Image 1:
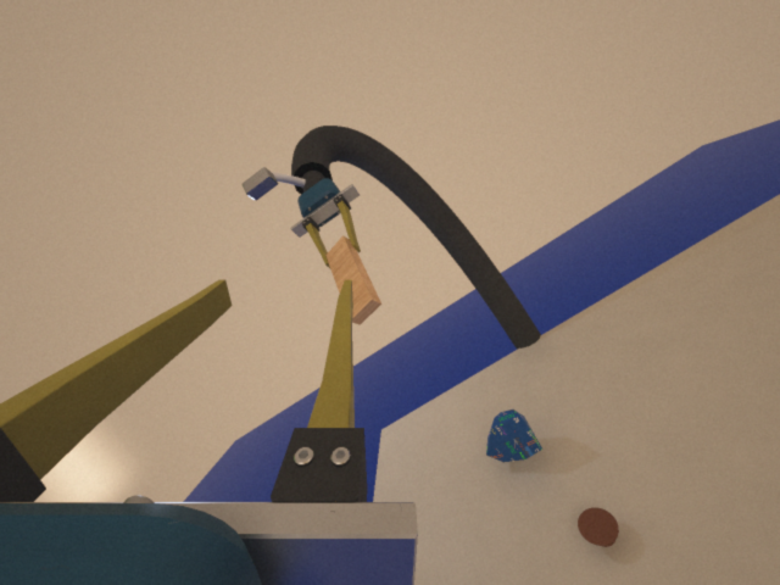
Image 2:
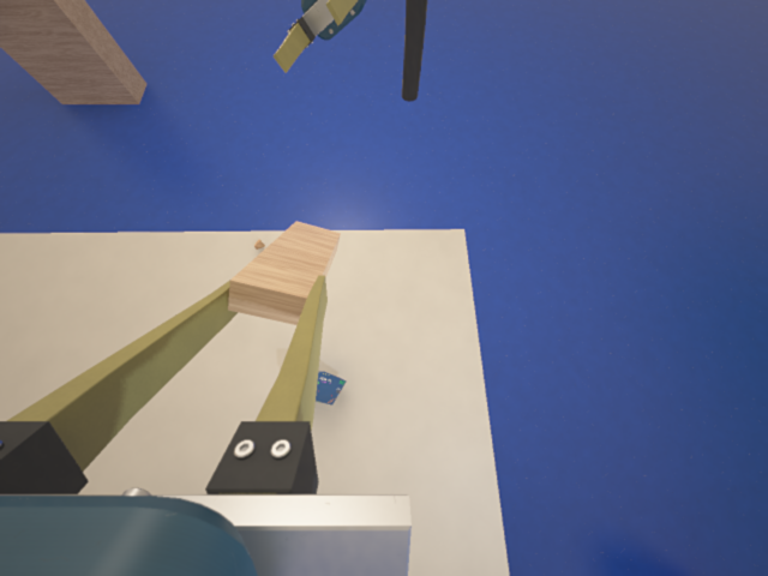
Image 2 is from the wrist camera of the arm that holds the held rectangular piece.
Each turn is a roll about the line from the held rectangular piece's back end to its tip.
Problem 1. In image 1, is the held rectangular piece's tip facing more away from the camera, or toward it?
toward

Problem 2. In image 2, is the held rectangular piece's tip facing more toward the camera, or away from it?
away

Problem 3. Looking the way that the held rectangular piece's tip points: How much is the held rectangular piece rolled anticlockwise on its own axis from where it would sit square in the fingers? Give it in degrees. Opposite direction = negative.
-16
